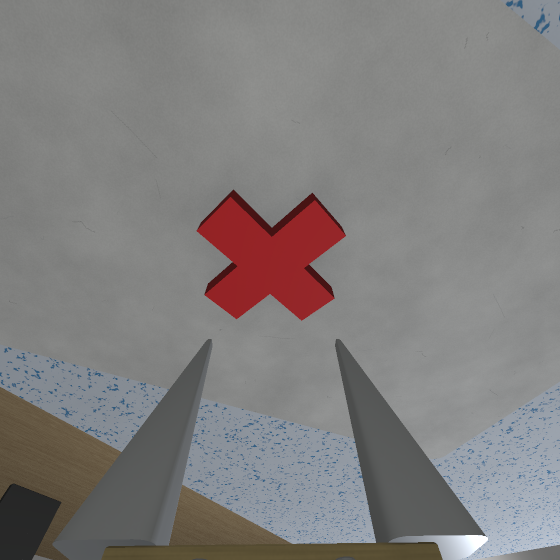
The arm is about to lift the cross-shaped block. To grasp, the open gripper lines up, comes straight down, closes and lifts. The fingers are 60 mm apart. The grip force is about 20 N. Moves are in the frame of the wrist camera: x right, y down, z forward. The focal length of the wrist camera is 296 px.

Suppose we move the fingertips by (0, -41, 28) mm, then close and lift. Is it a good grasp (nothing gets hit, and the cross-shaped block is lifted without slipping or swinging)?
Yes.

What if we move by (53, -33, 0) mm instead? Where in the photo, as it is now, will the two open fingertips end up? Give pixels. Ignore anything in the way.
(320, 274) and (443, 275)

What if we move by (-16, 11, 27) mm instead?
(195, 352) and (299, 352)
